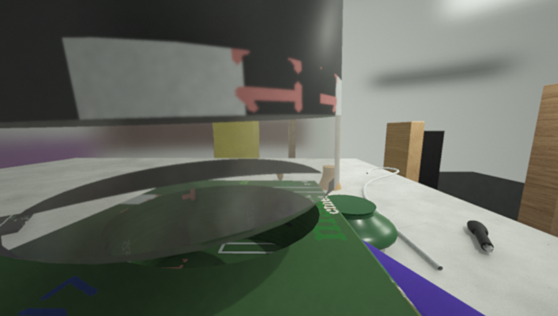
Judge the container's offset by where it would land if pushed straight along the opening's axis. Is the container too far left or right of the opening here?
left
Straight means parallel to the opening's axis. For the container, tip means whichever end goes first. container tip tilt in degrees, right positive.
3
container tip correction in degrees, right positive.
-3
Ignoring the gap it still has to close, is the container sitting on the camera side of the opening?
Yes
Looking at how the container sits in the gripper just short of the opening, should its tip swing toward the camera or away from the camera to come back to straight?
Its tip should swing 3° toward the camera.
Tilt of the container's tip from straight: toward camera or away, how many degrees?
Away, 3°
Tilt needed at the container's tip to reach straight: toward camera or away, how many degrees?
Toward, 3°
